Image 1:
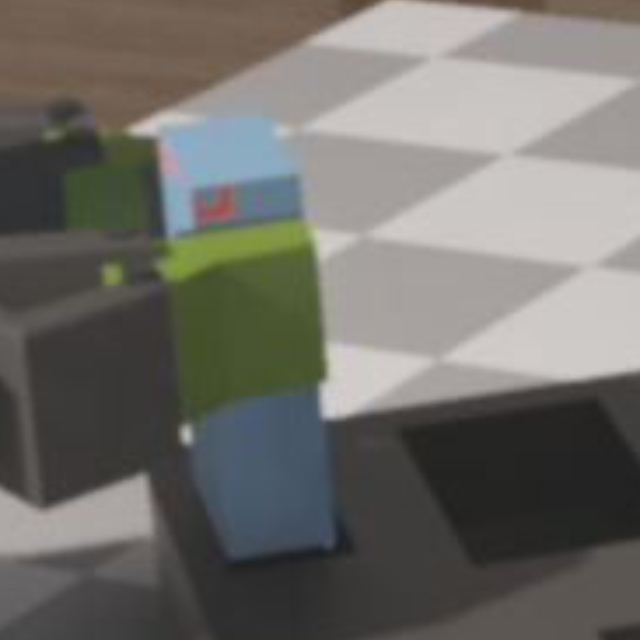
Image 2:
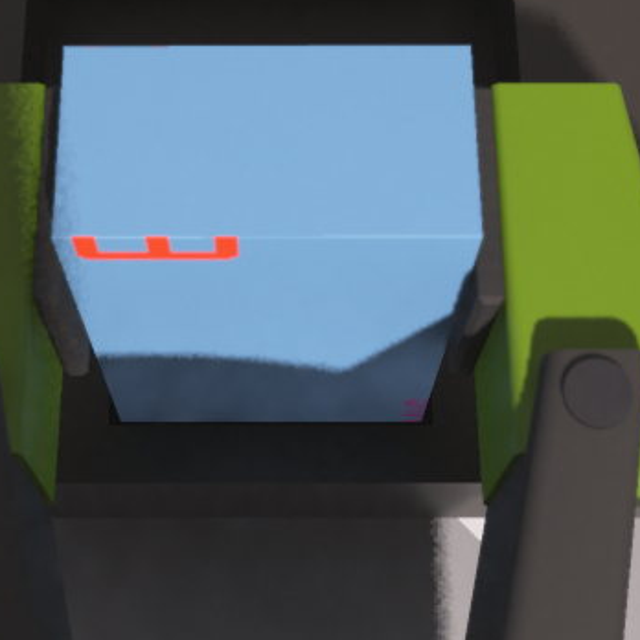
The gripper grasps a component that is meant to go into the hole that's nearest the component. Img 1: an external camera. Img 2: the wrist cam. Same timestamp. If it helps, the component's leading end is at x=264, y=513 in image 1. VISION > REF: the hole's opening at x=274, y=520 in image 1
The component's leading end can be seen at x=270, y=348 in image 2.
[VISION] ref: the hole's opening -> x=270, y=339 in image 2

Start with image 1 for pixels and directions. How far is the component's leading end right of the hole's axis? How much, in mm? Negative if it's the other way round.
-1

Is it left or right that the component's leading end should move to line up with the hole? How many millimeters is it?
Right, 1 mm

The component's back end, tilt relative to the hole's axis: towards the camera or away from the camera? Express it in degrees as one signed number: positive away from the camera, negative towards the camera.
0

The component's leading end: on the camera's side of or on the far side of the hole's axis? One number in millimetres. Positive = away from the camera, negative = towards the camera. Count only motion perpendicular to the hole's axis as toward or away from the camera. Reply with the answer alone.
0

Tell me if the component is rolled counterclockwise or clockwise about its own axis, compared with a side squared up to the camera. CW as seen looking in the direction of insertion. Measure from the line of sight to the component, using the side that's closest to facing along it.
Counterclockwise
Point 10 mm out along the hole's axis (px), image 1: x=267, y=450
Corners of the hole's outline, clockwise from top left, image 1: x=194, y=489, x=317, y=469, x=358, y=552, x=230, y=573
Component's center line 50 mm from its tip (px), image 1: x=228, y=157
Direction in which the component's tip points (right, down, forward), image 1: [0.07, 0.96, 0.27]
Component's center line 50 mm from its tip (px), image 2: x=267, y=145
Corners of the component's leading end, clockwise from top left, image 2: x=127, y=279, x=414, y=278, x=420, y=421, x=121, y=422
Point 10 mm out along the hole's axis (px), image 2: x=270, y=308
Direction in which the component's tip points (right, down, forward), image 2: [0.01, 0.44, 0.90]
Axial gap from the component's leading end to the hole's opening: 1 mm
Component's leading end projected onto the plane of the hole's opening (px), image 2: x=270, y=352
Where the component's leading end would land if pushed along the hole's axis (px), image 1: x=265, y=522
